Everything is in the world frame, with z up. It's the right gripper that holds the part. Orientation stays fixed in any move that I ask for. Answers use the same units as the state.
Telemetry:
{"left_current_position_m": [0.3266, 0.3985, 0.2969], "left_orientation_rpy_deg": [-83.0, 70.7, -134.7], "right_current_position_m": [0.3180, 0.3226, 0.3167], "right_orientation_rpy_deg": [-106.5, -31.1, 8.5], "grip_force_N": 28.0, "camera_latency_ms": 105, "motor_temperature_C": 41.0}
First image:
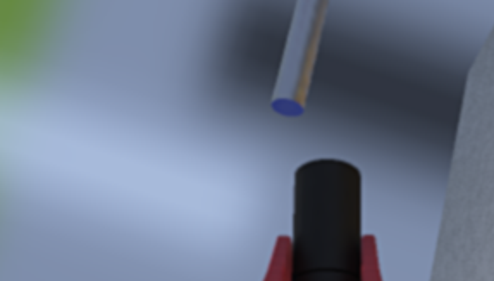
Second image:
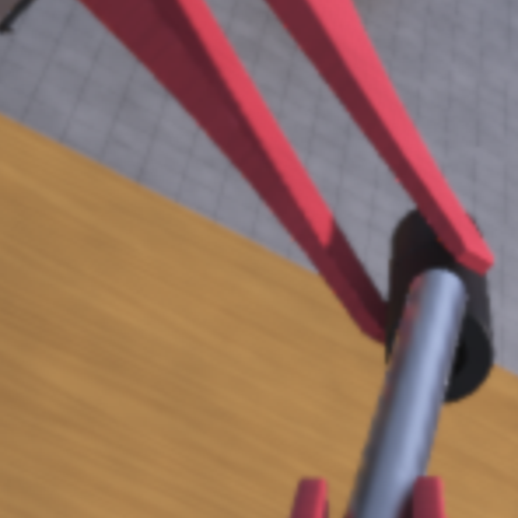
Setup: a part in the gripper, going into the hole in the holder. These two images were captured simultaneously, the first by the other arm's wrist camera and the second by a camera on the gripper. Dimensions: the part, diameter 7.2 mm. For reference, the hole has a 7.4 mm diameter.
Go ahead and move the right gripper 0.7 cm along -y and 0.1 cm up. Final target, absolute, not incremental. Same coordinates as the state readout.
[0.3180, 0.3156, 0.3177]
